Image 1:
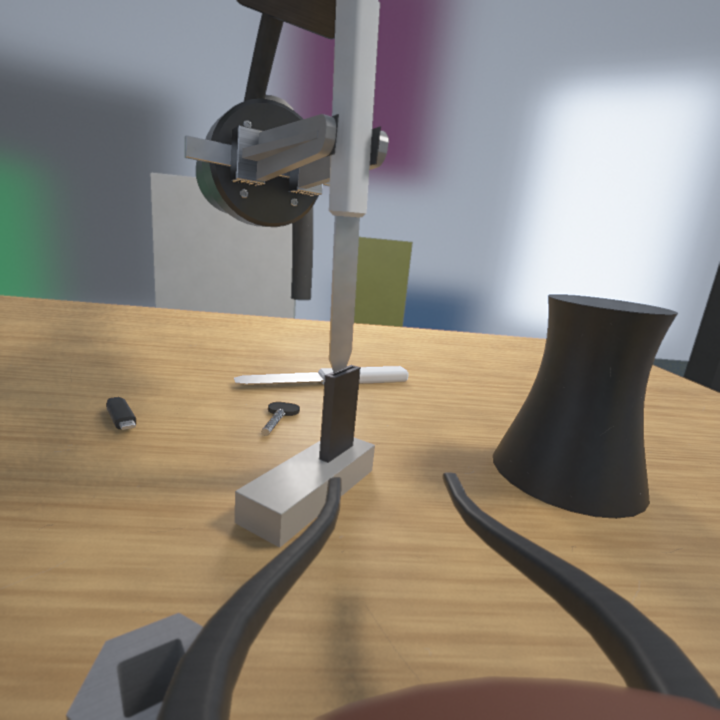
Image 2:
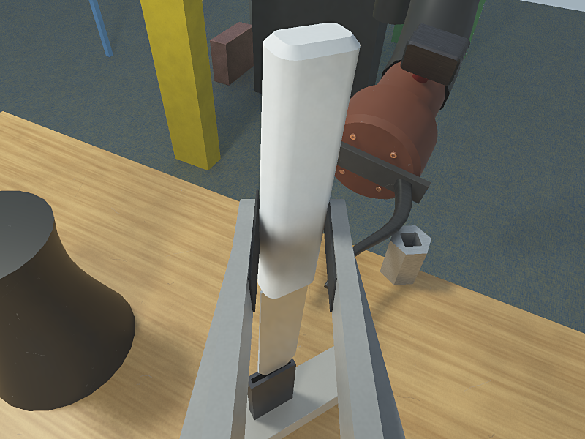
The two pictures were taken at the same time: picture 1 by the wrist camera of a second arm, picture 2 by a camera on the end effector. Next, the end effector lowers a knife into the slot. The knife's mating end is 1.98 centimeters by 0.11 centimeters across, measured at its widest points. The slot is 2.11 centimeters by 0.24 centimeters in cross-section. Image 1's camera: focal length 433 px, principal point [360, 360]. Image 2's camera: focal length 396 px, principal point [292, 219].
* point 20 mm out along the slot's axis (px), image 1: [346, 332]
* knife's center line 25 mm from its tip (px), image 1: [342, 322]
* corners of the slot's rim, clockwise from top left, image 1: [329, 374], [352, 366], [356, 367], [333, 376]
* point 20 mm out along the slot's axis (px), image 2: [271, 352]
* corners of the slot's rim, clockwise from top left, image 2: [250, 379], [288, 358], [291, 362], [252, 383]
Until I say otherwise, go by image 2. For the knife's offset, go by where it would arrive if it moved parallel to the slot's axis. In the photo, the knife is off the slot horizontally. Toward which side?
The right side
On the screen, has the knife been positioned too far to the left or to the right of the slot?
It has been positioned too far to the right.
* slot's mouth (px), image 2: [271, 370]
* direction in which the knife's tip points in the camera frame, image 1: [-0.06, 0.95, 0.30]
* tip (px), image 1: [340, 370]
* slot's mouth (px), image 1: [343, 370]
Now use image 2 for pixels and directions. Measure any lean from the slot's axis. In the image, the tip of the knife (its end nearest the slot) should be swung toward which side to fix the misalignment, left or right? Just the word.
right
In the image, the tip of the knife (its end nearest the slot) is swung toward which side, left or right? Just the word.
left
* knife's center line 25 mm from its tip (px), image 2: [278, 345]
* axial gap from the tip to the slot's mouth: 0.7 mm
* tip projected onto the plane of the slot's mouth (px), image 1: [339, 371]
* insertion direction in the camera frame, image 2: [-0.04, 0.69, 0.73]
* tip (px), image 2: [276, 369]
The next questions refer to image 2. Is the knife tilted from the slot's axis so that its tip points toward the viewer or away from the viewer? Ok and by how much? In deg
0°
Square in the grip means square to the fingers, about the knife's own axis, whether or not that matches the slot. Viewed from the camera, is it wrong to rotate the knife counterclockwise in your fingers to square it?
Yes
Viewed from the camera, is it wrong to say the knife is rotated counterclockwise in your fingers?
No
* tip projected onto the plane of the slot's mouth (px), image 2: [276, 370]
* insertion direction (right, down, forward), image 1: [-0.09, 0.96, 0.28]
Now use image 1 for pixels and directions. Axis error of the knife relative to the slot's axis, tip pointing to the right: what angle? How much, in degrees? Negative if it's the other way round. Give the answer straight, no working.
2
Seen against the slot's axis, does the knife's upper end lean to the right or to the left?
left
